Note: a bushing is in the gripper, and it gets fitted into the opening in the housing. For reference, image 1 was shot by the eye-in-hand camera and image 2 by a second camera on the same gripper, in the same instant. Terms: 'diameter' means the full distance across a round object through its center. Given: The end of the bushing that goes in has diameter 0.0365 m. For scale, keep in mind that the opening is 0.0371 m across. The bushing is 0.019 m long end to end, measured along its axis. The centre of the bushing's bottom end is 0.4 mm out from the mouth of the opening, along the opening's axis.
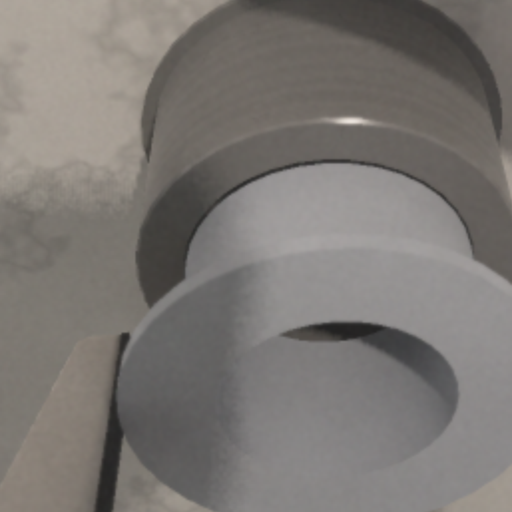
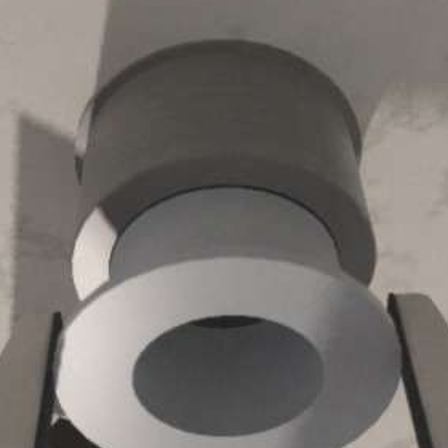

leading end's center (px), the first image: (329, 270)
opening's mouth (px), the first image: (329, 268)
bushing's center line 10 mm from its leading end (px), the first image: (333, 335)
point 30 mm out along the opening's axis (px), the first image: (340, 489)
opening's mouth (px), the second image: (224, 270)
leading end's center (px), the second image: (224, 272)
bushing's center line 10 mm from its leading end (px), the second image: (226, 324)
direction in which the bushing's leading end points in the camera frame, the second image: [-0.03, -0.52, 0.85]
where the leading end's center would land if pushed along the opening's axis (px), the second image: (224, 270)
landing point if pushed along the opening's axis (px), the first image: (329, 268)
